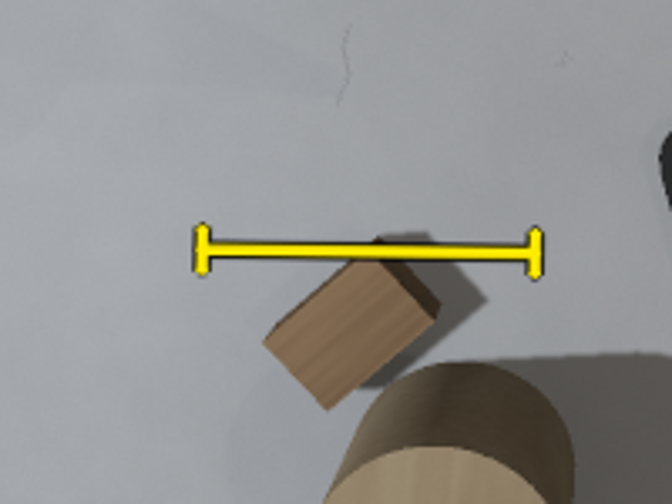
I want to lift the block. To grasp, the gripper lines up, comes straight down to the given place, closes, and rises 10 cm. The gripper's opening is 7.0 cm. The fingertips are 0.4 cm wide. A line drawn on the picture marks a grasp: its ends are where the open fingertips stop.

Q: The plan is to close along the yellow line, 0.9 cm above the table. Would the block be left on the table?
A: Yes.
